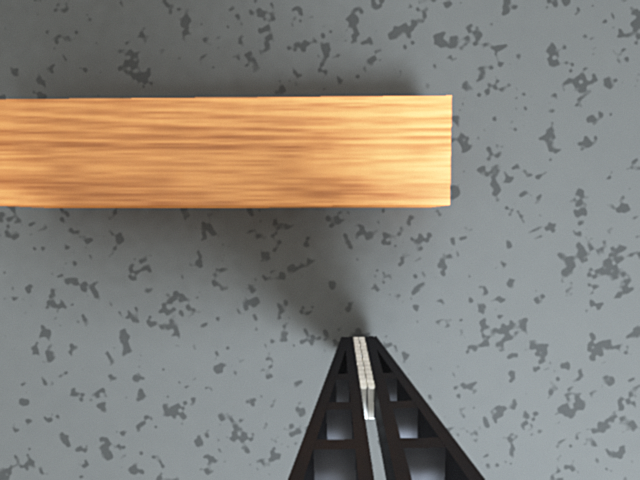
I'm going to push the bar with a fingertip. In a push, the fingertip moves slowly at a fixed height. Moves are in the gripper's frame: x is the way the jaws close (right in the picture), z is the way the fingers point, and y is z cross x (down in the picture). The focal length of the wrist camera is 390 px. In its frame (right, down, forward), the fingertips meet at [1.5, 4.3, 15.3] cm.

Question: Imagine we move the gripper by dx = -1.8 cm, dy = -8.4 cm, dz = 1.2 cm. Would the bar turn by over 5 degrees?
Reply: Yes

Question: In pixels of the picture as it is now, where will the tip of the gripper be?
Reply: [305, 131]

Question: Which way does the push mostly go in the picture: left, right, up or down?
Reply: up

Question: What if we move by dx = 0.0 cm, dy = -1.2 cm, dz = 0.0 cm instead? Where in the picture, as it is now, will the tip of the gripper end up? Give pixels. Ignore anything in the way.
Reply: [358, 321]

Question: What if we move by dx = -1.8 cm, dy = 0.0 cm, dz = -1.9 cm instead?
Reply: [311, 376]

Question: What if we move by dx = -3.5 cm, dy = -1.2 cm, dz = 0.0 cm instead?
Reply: [268, 322]

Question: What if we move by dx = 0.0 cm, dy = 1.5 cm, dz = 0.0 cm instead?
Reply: [359, 384]

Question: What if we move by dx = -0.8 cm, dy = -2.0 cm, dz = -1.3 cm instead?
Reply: [337, 313]
